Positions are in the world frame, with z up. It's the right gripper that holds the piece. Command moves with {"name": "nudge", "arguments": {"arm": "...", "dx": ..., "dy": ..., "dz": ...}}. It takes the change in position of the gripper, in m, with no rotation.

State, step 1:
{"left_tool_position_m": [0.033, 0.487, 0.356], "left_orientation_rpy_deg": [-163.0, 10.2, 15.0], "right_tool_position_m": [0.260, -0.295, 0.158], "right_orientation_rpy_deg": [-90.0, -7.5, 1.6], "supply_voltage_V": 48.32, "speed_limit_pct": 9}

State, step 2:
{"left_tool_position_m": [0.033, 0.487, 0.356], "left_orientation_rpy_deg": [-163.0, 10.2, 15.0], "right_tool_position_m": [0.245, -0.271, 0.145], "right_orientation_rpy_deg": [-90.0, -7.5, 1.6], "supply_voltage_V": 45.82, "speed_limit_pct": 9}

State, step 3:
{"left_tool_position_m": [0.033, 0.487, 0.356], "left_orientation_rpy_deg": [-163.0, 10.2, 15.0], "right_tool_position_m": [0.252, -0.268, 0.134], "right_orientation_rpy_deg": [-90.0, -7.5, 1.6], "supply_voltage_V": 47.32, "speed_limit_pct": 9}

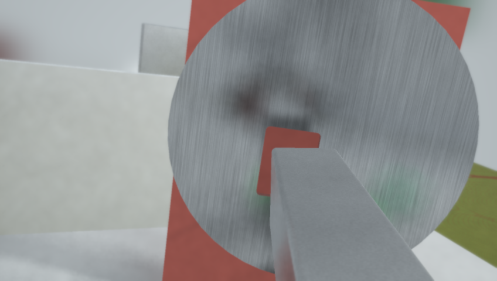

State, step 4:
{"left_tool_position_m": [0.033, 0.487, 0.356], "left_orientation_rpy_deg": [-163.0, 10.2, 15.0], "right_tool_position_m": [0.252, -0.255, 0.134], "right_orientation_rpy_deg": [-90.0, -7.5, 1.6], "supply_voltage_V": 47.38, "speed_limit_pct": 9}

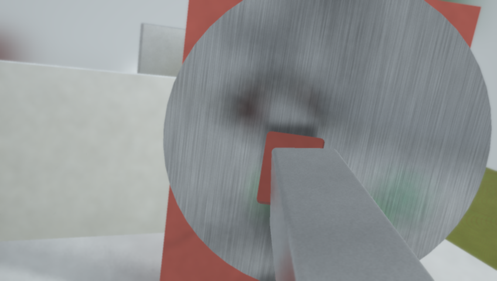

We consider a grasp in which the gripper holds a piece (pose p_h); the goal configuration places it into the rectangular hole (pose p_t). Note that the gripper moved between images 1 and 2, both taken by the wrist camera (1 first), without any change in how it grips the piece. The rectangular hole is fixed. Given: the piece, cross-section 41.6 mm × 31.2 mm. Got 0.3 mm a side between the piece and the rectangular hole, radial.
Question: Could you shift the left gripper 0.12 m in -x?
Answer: {"name": "nudge", "arguments": {"arm": "left", "dx": -0.120, "dy": 0.000, "dz": 0.000}}
